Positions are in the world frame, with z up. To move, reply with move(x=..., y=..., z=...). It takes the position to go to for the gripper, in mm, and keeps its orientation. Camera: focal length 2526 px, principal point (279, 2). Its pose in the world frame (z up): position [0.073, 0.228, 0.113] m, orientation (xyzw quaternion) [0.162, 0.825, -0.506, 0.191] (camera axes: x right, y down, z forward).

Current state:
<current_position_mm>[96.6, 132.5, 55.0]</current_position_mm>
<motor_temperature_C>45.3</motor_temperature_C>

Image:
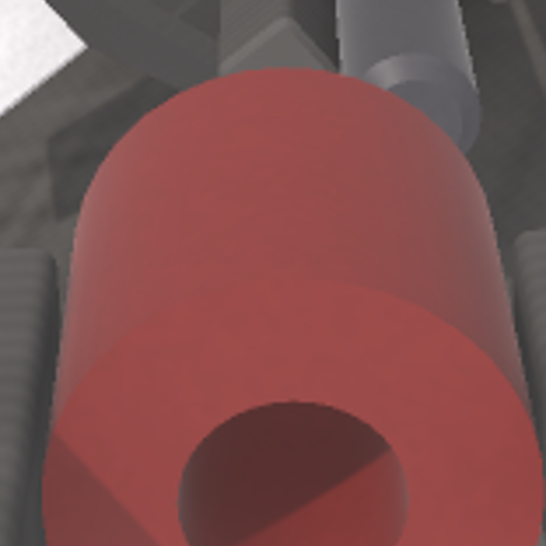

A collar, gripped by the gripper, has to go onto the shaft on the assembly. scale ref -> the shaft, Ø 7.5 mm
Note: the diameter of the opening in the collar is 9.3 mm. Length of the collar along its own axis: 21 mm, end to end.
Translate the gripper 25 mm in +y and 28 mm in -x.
move(x=68.6, y=157.5, z=55.0)
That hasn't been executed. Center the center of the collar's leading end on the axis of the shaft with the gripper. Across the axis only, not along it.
move(x=90.6, y=133.0, z=50.8)
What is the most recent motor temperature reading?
45.3 C
